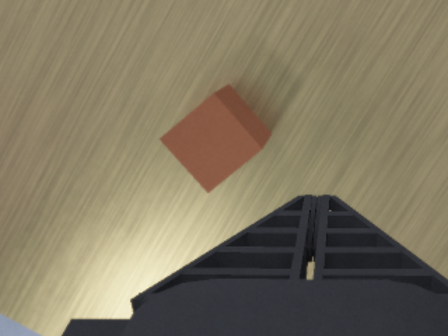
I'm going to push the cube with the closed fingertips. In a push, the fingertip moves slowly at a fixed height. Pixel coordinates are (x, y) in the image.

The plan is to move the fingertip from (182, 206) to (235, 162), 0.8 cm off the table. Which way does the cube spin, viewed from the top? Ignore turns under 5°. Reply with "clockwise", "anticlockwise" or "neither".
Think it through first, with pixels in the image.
In the image, it goes mostly right.
The center of mass is at (219, 136). Projected to the push's height, it's at (223, 132).
The push's line passes below the center of mass.
Pushing right, below the center of mass, turns it counterclockwise.
Answer: anticlockwise
